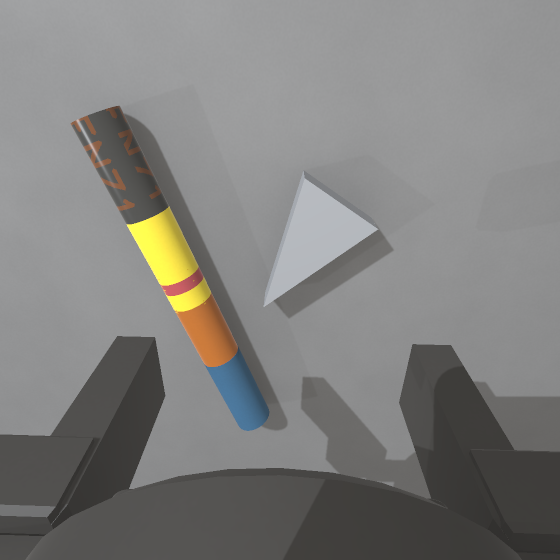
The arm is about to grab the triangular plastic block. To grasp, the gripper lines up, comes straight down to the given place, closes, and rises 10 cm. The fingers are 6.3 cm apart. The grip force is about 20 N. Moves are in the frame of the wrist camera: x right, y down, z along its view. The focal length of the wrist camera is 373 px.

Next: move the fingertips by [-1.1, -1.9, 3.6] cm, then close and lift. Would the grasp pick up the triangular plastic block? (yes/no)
no

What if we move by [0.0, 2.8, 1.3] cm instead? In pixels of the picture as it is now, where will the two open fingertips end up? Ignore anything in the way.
[176, 445] and [388, 452]

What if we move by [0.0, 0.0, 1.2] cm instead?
[176, 353] and [391, 359]
